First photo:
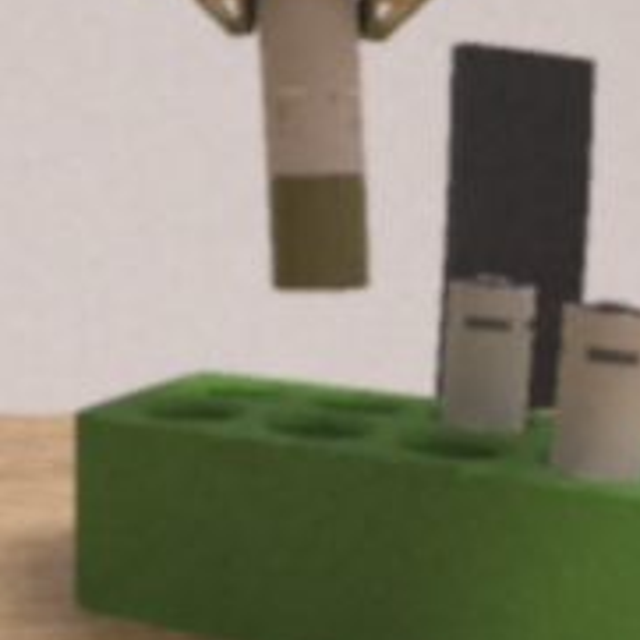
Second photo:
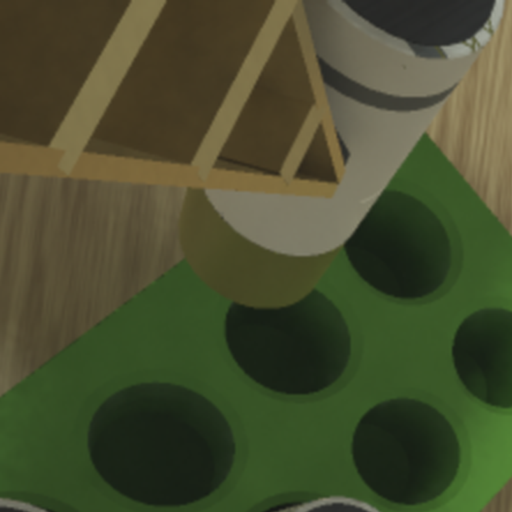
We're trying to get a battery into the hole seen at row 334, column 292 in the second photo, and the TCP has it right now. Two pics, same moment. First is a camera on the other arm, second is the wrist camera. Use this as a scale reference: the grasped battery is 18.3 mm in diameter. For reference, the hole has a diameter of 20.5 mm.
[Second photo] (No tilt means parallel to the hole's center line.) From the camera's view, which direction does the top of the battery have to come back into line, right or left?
Left
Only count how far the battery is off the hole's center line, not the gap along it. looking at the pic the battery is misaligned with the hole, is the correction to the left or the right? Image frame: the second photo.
to the right
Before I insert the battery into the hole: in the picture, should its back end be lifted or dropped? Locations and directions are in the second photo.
Dropped
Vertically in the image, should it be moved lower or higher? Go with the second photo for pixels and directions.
Lower
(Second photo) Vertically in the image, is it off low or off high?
High
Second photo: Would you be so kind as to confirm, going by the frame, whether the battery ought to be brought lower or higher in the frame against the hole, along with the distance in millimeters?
Lower, 4.8 mm
